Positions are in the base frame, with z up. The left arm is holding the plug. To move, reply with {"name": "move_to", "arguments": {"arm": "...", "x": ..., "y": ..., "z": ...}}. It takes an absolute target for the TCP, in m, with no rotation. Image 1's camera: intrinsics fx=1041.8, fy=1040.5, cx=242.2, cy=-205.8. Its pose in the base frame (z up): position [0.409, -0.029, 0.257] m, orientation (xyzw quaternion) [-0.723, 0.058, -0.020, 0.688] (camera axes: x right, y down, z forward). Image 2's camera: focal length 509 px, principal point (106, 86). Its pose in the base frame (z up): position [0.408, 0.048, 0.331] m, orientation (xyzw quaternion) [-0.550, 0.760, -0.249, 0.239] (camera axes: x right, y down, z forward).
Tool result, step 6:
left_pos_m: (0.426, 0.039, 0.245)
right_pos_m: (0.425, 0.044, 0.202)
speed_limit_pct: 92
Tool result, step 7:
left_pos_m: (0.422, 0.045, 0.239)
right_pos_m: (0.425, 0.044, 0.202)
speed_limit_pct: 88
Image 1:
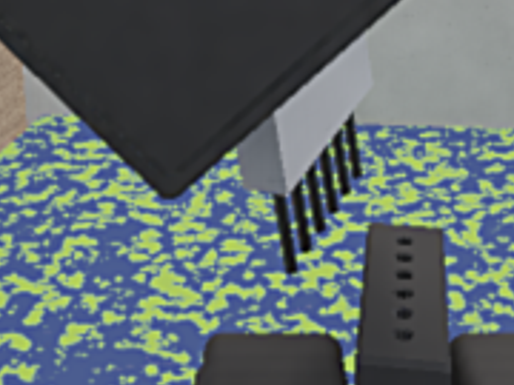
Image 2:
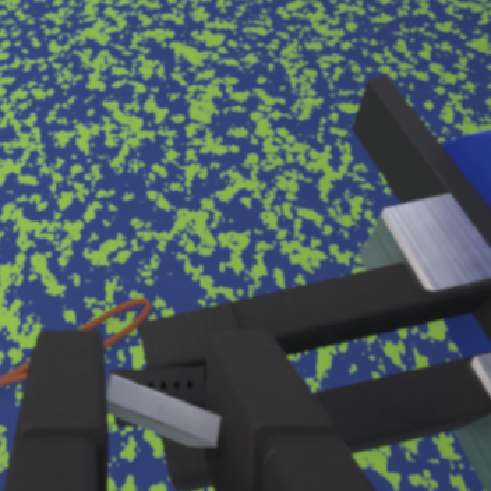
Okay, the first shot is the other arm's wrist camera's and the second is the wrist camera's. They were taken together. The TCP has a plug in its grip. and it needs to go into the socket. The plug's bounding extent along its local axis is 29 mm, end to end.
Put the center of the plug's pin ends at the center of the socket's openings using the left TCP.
{"name": "move_to", "arguments": {"arm": "left", "x": 0.427, "y": 0.040, "z": 0.236}}
